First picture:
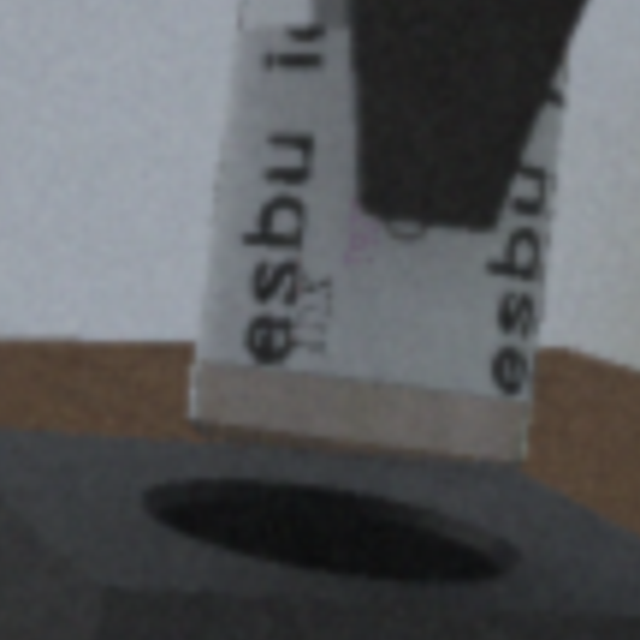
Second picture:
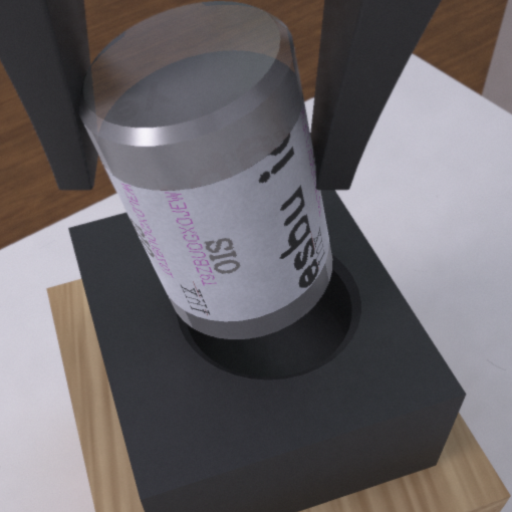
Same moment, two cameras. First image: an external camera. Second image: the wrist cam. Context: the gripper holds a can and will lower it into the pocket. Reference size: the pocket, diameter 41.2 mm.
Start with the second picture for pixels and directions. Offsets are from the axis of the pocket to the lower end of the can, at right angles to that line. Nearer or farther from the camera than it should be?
farther
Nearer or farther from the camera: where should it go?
nearer
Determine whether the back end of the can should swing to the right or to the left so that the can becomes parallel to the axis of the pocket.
Right
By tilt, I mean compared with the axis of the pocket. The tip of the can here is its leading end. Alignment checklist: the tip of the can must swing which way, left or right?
left
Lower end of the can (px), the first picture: [352, 456]
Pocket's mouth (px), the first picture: [330, 528]
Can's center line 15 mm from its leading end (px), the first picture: [367, 329]
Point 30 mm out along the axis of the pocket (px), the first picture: [366, 274]
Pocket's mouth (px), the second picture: [267, 301]
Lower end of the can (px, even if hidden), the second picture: [250, 275]
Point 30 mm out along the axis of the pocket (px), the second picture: [266, 213]
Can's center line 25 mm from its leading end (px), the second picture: [225, 201]
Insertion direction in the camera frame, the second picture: [0.08, 0.61, 0.79]
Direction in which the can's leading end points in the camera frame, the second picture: [0.26, 0.59, 0.76]
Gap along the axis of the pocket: 8 mm
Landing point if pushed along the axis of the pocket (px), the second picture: [250, 296]
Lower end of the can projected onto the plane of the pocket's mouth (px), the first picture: [343, 522]
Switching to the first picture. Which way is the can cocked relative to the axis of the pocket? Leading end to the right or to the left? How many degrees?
Right, 2°
